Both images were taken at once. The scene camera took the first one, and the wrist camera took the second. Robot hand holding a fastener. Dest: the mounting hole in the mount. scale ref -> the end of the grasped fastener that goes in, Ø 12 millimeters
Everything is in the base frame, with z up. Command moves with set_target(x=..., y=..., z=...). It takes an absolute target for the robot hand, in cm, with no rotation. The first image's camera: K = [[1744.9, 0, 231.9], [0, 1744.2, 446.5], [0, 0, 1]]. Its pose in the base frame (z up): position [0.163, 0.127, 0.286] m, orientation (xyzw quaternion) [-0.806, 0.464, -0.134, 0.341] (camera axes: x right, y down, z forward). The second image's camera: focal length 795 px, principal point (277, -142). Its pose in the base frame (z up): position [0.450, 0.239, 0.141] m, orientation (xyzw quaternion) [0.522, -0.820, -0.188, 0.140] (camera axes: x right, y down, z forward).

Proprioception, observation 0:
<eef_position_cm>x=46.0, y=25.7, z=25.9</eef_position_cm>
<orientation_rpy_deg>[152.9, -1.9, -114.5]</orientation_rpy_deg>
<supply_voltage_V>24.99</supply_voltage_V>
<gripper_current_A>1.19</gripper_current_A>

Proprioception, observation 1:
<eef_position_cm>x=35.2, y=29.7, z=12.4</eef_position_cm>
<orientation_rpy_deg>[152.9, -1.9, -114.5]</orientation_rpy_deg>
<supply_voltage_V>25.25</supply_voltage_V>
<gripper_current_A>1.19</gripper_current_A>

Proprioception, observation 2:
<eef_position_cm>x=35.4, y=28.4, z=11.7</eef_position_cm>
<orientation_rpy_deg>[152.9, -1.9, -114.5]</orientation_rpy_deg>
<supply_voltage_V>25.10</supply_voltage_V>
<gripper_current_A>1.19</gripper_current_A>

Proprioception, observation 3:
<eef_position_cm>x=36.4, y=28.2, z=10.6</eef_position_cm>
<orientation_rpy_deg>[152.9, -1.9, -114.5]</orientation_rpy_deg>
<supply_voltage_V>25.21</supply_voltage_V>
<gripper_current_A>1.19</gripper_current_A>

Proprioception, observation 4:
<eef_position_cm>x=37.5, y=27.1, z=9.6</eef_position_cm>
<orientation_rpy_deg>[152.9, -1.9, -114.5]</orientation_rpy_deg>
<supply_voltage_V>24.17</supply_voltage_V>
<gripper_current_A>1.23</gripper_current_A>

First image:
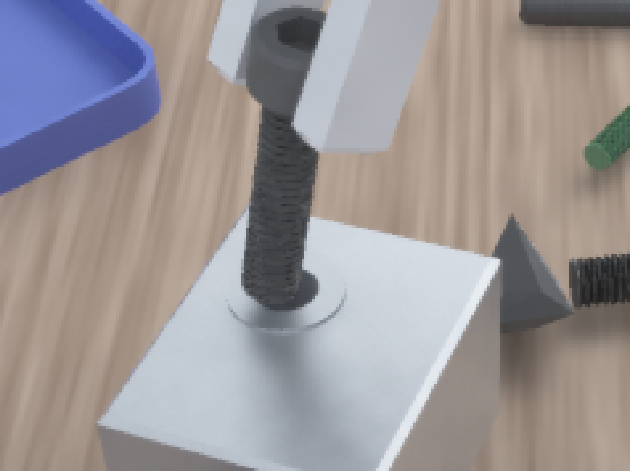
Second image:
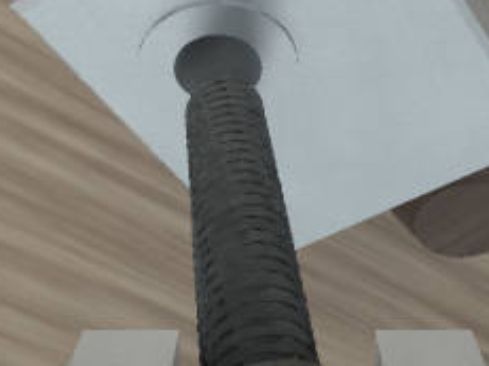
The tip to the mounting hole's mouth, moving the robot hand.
set_target(x=37.9, y=27.0, z=9.2)
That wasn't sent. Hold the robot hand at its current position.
set_target(x=37.5, y=27.1, z=9.6)
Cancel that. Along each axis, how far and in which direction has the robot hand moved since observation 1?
x=2.3, y=-2.6, z=-2.8
